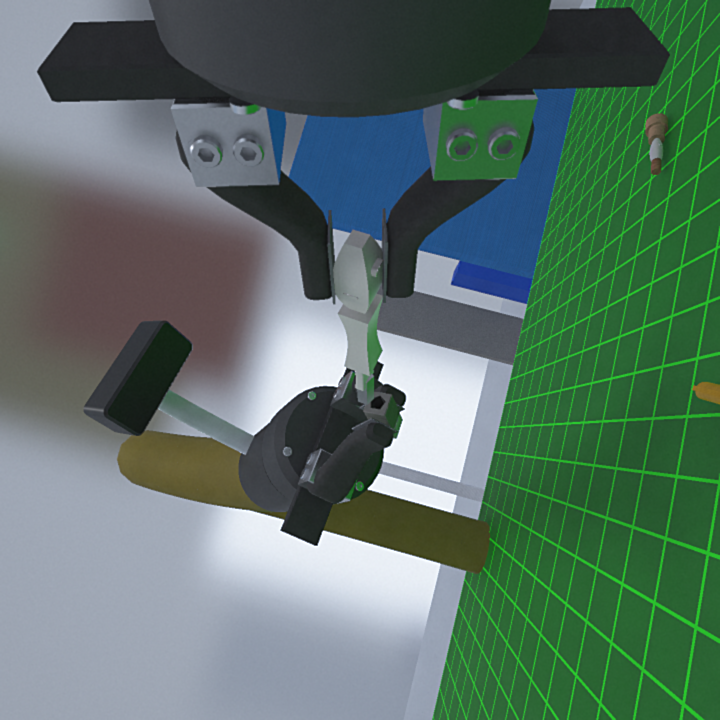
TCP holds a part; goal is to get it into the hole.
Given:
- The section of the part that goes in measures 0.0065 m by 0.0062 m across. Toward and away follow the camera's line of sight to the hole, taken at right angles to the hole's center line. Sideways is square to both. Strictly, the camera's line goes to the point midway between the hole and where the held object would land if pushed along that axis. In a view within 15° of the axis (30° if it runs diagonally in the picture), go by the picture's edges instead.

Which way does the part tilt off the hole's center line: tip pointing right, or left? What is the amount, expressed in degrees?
Left, 11.6°
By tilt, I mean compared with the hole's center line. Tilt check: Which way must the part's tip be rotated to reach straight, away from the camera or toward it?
The tip must be rotated 8.7° toward the camera.
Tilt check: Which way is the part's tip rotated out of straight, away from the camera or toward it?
The tip is rotated 8.7° away from the camera.
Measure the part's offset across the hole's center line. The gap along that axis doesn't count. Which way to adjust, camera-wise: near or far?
Far.
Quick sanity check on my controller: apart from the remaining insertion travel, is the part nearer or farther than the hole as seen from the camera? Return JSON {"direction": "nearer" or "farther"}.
{"direction": "nearer"}
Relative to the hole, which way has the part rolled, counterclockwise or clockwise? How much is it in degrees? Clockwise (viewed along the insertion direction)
Clockwise, 5.2°
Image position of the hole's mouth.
(377, 402)
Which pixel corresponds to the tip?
(365, 397)
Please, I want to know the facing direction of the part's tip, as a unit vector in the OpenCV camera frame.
[0.03, 0.53, 0.85]
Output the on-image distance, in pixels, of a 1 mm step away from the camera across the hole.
2.0
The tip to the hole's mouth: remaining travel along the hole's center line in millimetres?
15 mm
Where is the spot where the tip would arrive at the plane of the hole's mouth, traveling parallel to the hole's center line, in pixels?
(375, 415)
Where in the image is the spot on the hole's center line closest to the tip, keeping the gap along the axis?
(368, 384)
